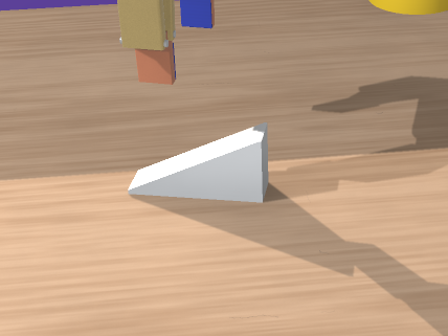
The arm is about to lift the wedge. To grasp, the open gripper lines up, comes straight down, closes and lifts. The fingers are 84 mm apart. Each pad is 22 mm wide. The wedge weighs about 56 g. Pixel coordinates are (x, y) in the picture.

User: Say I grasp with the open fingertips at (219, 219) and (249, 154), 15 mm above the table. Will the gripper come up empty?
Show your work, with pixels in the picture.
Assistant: Way in: clear.
The fingers overlap it by 30 mm from their tips.
Width at the pads: 28 mm
Once gripped, the pads press on it head-on.
Weight: about 56 g
Center of mass: (217, 169), 17 mm horizontally from the middle of where it's gripped
The pads can hold that.
Answer: No
